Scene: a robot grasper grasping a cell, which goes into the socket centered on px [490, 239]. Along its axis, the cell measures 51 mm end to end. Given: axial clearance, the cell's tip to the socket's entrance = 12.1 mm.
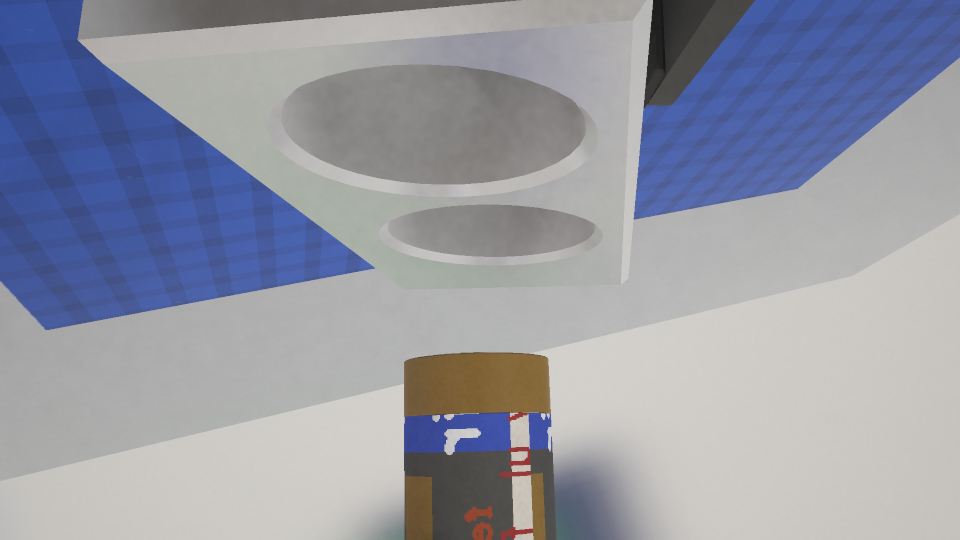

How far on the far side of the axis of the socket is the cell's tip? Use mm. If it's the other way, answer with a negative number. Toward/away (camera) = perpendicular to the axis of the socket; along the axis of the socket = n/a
37
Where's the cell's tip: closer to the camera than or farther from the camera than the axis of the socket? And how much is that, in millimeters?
37 mm farther
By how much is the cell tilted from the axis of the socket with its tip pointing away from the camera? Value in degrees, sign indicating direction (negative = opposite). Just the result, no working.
0
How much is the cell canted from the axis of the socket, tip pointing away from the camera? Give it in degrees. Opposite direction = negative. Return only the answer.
0
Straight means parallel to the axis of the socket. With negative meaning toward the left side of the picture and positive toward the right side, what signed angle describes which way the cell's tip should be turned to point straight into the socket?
+2°
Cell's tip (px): (476, 359)
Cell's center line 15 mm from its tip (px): (478, 444)
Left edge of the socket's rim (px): (387, 238)
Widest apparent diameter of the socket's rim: 207 px
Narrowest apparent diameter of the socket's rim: 56 px
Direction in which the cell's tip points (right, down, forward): [-0.03, -0.98, 0.22]
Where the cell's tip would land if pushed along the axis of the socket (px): (477, 293)
